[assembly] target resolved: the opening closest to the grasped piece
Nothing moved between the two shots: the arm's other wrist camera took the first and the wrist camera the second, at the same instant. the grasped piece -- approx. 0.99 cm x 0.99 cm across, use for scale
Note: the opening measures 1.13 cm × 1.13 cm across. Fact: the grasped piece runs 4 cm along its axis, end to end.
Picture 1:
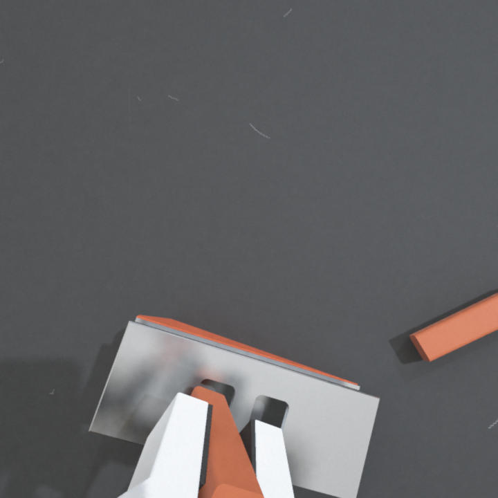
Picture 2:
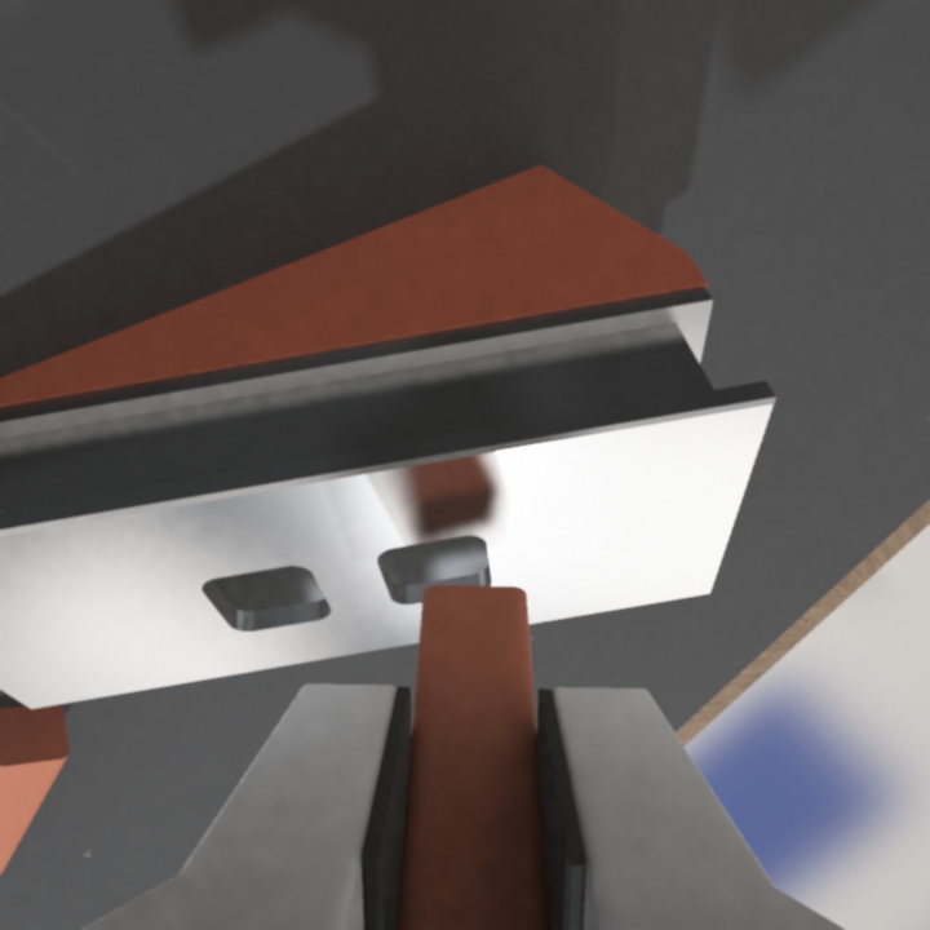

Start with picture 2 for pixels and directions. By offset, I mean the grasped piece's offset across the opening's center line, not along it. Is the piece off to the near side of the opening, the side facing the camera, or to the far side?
near
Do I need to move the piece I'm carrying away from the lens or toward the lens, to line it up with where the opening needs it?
I need to move it away from the lens.
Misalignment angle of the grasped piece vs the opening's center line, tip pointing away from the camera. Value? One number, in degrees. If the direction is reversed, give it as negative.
7
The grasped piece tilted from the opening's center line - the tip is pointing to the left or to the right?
right
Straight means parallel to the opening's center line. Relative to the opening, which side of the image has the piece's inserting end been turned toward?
Right
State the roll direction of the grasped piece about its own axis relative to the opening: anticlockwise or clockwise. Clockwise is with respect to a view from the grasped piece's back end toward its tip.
clockwise
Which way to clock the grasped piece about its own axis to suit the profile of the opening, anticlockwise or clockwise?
anticlockwise
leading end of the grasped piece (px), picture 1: (204, 406)
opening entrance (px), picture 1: (213, 400)
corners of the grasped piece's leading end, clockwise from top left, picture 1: (195, 384), (226, 396), (212, 428), (180, 417)
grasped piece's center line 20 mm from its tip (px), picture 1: (214, 447)
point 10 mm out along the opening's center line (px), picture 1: (216, 411)
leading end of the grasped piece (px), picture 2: (474, 617)
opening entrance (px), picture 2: (436, 572)
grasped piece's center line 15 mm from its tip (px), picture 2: (473, 770)
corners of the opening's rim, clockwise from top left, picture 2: (372, 551), (485, 532), (493, 590), (394, 607)
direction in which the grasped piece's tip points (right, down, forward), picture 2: [0.02, -0.67, 0.74]
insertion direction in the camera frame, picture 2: [-0.13, -0.74, 0.66]
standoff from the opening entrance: 6.3 mm
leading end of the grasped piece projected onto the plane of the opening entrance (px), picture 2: (466, 563)
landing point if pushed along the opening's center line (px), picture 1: (203, 400)
